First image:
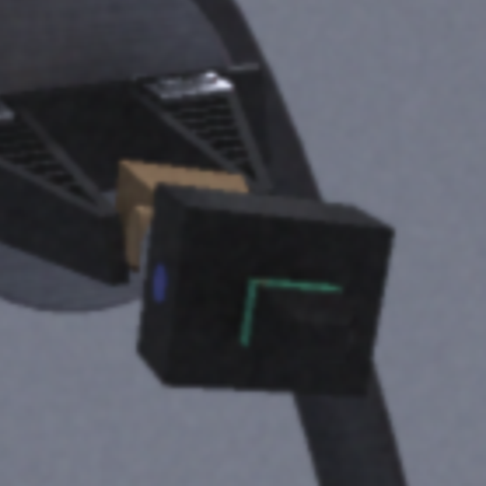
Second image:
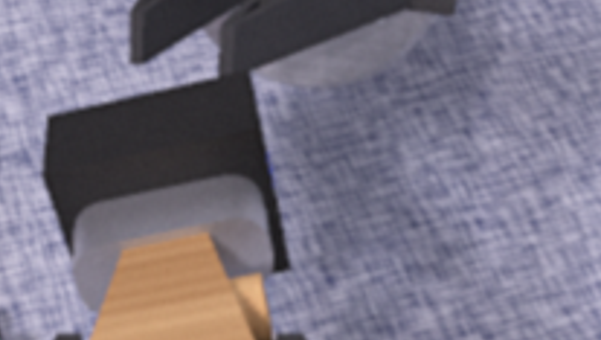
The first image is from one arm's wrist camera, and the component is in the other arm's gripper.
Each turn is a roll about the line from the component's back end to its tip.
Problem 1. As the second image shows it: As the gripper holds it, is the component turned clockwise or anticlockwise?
Anticlockwise
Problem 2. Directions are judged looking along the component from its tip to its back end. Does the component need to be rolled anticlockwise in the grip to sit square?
Yes
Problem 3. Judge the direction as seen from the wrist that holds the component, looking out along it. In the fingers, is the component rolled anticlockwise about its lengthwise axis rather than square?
Yes
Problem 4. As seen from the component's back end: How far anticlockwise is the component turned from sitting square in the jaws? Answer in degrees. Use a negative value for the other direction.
15
